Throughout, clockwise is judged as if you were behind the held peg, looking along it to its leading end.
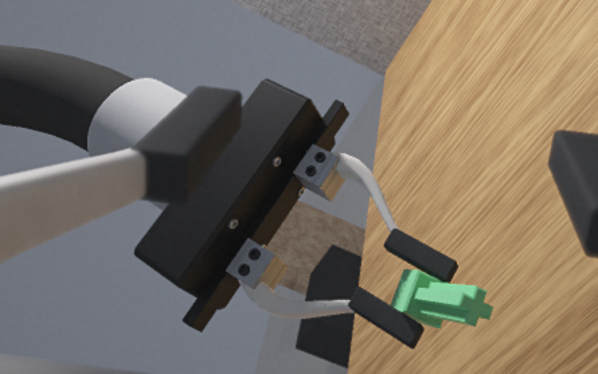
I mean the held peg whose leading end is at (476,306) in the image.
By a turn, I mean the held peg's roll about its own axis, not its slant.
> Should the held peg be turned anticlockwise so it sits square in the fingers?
yes

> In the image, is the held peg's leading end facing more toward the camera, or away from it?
toward

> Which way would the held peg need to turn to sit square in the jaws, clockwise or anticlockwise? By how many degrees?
anticlockwise, 9°
